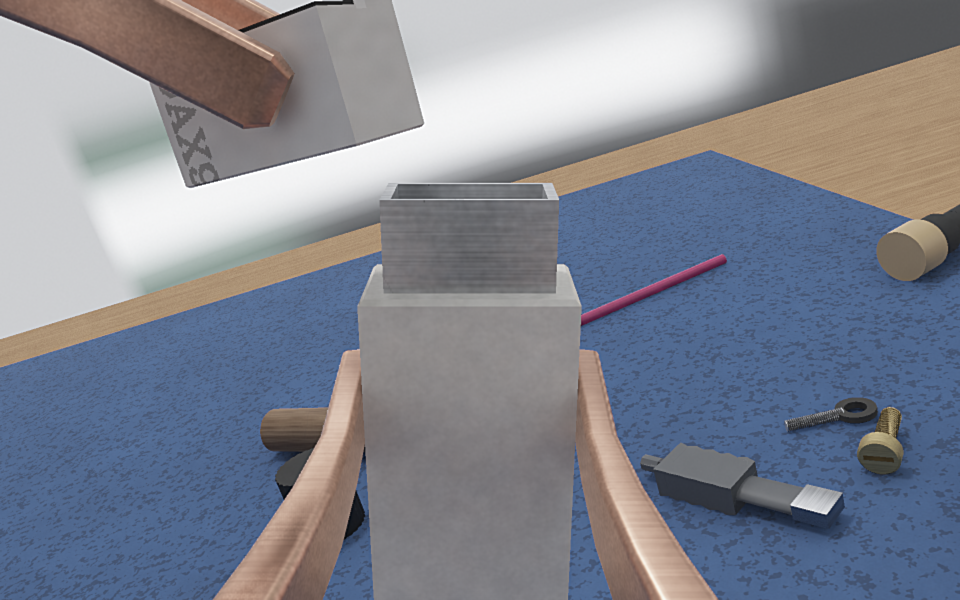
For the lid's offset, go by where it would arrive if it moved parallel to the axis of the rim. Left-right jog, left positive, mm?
-18.3 mm
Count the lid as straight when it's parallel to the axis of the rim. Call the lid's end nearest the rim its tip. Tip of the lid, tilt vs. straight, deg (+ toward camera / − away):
7°
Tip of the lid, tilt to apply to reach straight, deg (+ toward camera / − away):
-7°
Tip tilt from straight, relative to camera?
7° toward the camera.
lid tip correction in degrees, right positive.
-14
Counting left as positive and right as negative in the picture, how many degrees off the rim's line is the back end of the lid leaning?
14°
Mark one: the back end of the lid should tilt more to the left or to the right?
right
